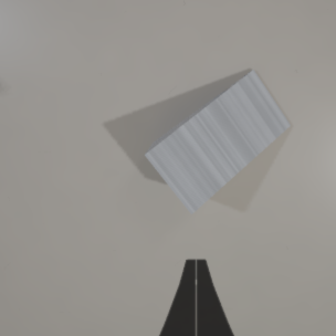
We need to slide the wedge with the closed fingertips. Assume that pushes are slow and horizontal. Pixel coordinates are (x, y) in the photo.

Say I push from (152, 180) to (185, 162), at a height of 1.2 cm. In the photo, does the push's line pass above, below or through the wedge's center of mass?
Through it

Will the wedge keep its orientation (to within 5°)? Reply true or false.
true
